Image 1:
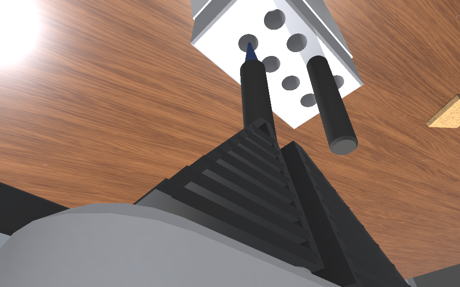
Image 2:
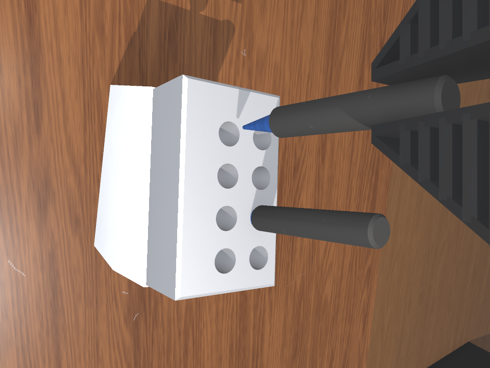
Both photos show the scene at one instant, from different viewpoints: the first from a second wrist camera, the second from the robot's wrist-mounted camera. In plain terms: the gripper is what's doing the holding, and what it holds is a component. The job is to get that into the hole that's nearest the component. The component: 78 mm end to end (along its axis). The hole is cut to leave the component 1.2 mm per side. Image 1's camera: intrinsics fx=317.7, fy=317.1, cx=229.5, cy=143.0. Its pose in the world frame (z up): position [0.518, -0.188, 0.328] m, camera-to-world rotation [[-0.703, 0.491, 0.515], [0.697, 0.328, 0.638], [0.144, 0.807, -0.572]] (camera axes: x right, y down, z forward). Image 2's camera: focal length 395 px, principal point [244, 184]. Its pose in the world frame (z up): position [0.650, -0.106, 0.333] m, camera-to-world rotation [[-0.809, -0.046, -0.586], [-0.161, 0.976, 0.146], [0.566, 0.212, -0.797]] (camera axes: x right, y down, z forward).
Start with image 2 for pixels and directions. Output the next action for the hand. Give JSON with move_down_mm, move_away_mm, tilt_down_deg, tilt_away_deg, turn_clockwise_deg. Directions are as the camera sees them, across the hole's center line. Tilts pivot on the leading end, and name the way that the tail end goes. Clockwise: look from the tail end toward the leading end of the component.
{"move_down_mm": 1.4, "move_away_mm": -3.0, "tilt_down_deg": -2, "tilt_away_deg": 0, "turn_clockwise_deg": 0}
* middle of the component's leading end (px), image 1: [249, 43]
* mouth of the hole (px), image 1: [248, 43]
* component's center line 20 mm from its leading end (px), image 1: [252, 68]
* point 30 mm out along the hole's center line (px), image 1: [250, 80]
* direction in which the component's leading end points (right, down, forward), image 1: [-0.02, -0.73, 0.68]
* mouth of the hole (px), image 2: [229, 134]
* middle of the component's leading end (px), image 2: [244, 127]
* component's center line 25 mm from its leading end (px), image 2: [288, 121]
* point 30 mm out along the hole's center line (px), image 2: [280, 124]
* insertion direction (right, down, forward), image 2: [-0.59, 0.00, 0.81]
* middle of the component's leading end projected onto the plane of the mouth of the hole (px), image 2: [234, 129]
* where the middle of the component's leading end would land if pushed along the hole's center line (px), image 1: [249, 37]
